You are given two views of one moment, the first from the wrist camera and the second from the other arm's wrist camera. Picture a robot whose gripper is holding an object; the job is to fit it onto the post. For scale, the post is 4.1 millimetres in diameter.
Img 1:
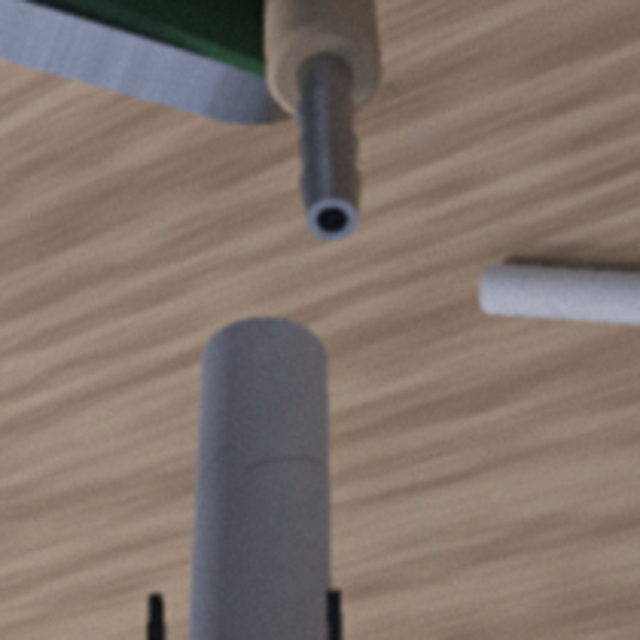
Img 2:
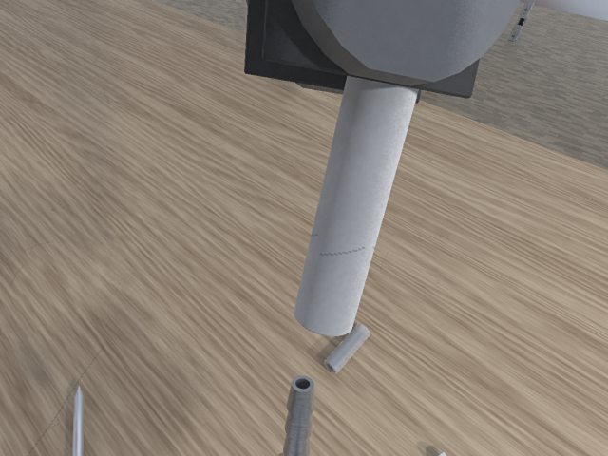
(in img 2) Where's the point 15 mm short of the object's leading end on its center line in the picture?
(353, 197)
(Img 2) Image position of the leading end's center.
(322, 320)
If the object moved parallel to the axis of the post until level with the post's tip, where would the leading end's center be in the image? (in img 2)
(313, 406)
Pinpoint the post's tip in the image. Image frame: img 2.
(302, 383)
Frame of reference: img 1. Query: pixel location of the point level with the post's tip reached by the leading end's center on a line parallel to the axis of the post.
(263, 220)
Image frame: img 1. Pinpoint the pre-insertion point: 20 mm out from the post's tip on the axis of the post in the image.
(345, 449)
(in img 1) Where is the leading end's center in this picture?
(264, 357)
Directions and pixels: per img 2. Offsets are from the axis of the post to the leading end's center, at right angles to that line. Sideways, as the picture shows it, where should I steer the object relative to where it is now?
Further left
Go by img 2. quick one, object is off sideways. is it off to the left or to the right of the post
to the right
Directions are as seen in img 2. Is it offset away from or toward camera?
Toward
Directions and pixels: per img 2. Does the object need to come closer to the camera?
No.
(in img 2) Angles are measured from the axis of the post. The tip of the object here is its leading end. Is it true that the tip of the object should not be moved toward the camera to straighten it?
Yes
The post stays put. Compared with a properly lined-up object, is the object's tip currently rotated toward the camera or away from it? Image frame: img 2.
The tip is rotated 2° toward the camera.
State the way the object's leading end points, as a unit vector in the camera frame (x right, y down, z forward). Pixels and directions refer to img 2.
[-0.21, 0.95, 0.24]
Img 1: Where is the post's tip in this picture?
(332, 219)
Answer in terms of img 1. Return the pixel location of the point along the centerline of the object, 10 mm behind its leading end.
(262, 503)
